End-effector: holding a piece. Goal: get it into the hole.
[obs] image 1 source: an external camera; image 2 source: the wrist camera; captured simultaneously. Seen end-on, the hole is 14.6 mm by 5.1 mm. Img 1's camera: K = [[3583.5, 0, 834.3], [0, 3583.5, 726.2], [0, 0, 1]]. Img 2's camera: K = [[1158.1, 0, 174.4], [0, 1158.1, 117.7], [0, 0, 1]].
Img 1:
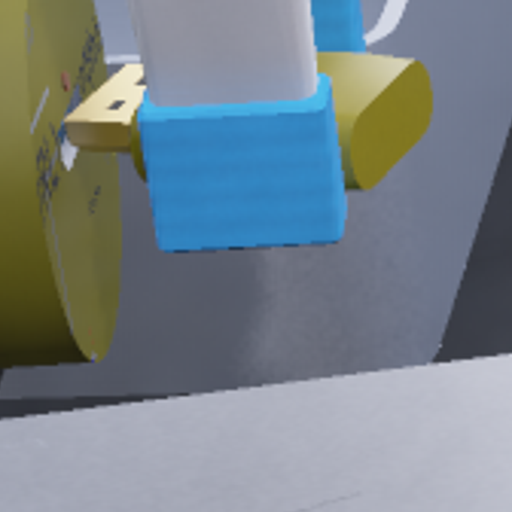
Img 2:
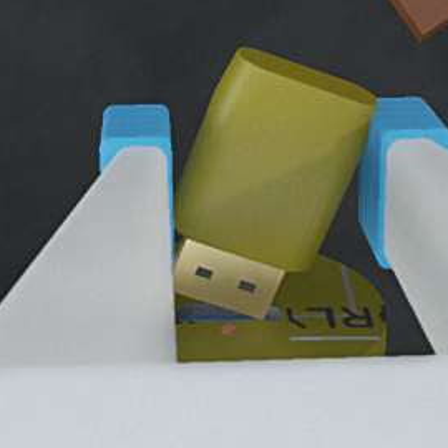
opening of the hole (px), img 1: (72, 129)
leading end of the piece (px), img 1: (99, 111)
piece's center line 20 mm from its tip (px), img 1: (269, 119)
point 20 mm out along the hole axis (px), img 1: (264, 117)
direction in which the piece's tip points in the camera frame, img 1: [-0.94, -0.10, 0.32]
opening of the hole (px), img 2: (228, 312)
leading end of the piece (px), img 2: (213, 297)
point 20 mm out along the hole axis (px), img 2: (226, 176)
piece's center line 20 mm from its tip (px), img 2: (267, 171)
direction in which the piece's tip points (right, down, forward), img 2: [-0.34, 0.88, 0.33]
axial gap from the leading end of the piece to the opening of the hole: 3 mm
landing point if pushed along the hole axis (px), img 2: (213, 315)
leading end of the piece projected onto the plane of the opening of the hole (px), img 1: (73, 112)
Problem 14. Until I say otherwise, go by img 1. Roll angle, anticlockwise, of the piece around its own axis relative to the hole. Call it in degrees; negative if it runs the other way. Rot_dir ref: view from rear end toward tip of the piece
+3
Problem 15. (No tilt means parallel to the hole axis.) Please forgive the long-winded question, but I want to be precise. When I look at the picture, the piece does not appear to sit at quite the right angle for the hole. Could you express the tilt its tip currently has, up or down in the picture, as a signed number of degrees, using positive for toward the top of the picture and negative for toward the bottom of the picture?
+6°
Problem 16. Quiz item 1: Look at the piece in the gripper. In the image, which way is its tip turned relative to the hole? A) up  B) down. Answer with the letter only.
A
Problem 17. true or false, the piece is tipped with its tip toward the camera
false
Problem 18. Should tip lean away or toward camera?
toward
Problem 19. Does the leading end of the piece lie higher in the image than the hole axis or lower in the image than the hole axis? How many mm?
higher, 2 mm
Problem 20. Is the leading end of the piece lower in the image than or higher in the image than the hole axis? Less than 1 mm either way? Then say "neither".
higher
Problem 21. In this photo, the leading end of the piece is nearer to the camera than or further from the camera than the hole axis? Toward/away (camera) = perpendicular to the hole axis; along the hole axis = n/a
further
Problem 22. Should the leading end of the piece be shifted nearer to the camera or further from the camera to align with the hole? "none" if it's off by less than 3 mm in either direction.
none
